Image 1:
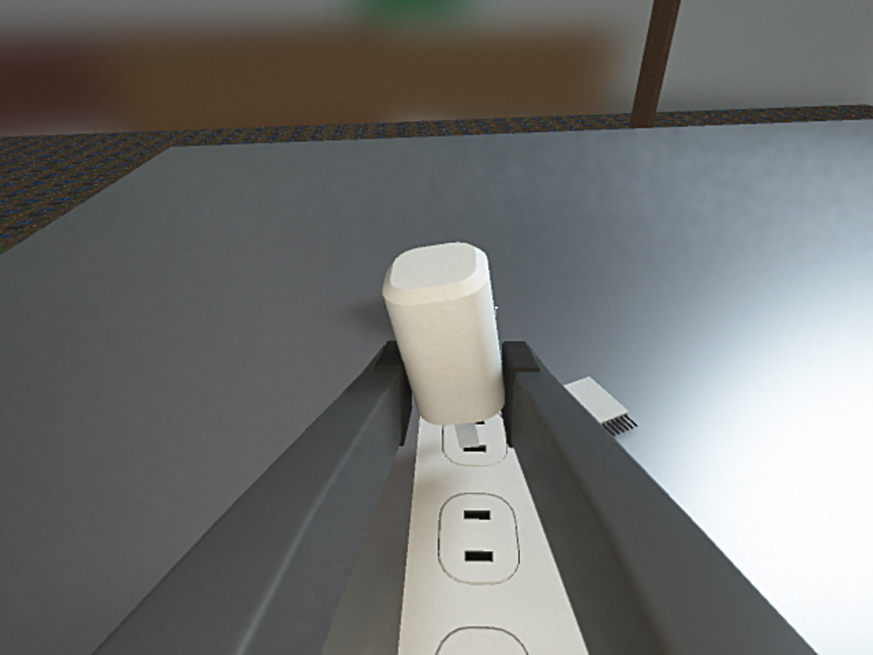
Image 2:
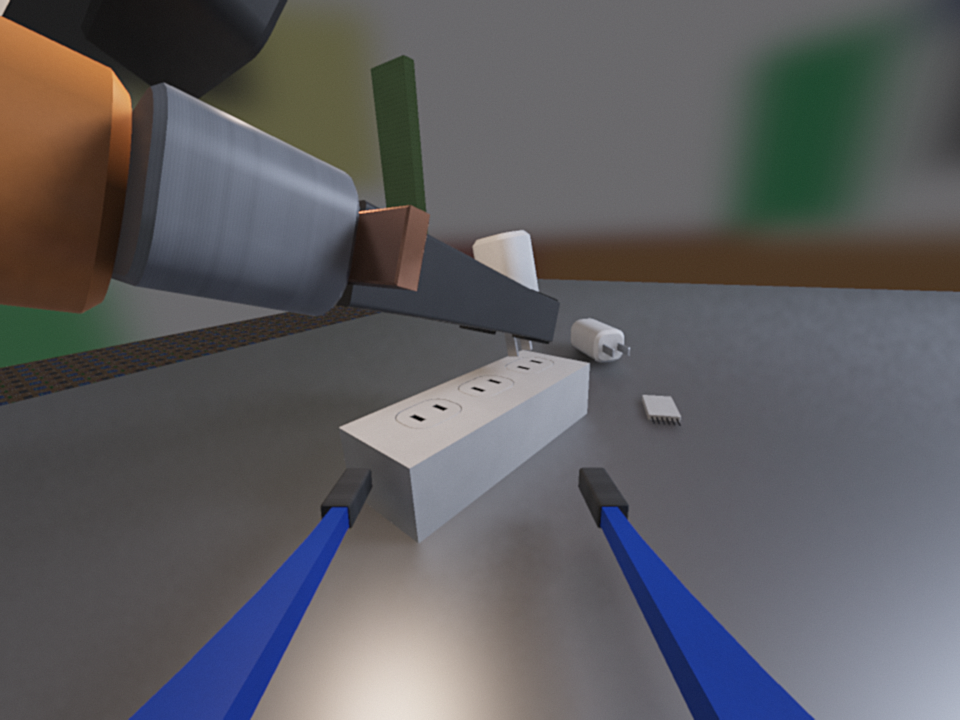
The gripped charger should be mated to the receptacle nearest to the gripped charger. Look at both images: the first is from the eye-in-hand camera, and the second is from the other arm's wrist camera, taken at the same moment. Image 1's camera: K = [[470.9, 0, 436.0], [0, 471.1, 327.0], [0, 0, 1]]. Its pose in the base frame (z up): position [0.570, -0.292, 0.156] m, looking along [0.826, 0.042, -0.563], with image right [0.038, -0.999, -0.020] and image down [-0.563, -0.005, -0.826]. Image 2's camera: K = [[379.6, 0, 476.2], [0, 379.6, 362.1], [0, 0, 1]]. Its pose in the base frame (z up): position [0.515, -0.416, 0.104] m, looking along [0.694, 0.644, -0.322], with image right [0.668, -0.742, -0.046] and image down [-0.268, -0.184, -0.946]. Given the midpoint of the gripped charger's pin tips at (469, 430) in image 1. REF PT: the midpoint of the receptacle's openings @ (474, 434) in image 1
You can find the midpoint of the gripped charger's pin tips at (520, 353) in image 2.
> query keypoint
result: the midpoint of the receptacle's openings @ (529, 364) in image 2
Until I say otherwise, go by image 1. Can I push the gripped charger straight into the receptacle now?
Not yet. Swing the gripped charger's upper end 9.2° to the right and 3.2° away from the viewer, pivoting on its tip. Shift the gripped charger 1.7 mm to the right and 6.0 mm away from the viewer. Then push it straight in.
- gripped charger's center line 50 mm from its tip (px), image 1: (443, 309)
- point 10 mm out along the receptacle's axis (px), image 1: (474, 413)
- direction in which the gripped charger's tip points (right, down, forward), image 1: [0.18, 0.79, 0.59]
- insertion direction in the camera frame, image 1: [0.02, 0.83, 0.56]
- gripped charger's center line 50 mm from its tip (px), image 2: (504, 262)
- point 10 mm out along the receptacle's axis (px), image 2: (529, 347)
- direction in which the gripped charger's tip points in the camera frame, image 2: [0.20, 0.95, 0.25]
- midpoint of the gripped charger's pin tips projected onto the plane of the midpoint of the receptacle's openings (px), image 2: (520, 366)
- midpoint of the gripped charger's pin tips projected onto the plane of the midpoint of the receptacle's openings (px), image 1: (468, 447)
